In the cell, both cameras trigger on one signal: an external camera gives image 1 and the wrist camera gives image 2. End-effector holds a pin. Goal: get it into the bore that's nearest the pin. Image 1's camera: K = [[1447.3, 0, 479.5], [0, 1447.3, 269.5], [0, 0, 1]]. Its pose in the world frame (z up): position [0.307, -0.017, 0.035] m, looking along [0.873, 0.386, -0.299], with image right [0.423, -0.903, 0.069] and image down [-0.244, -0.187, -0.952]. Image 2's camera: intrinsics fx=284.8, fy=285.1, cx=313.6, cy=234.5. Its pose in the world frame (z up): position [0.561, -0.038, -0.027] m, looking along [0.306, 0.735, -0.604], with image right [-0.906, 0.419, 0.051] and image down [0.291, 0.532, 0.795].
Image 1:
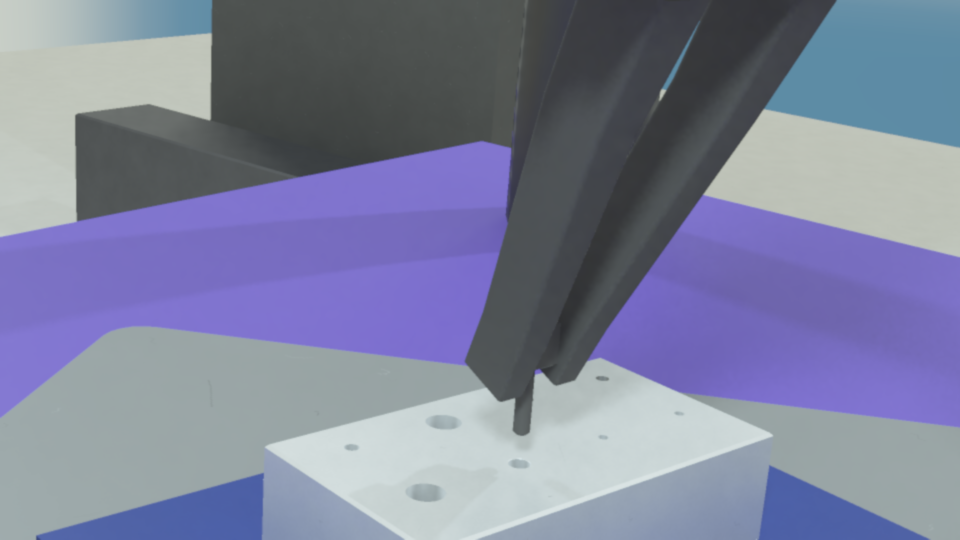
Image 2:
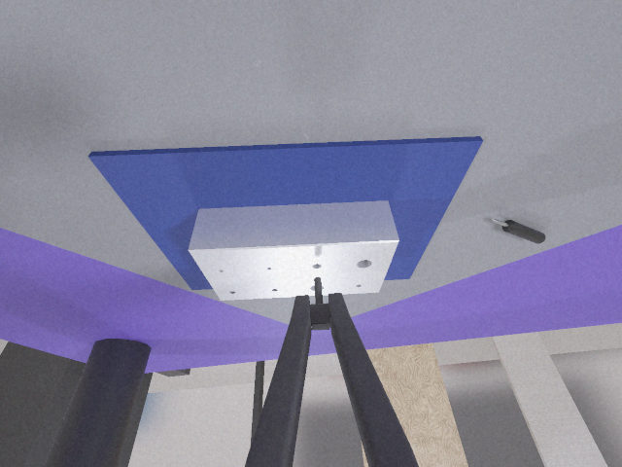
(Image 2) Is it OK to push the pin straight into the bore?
Yes. It's lined up and straight, so push it straight in.
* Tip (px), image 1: (521, 433)
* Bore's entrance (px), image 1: (519, 463)
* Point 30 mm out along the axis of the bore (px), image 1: (528, 353)
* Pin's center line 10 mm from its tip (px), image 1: (524, 396)
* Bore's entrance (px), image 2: (316, 266)
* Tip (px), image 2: (317, 277)
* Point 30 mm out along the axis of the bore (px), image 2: (319, 311)
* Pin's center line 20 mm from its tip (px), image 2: (319, 308)
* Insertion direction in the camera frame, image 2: [-0.05, -0.80, 0.60]
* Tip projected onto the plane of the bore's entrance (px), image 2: (316, 266)
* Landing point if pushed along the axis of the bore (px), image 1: (518, 463)
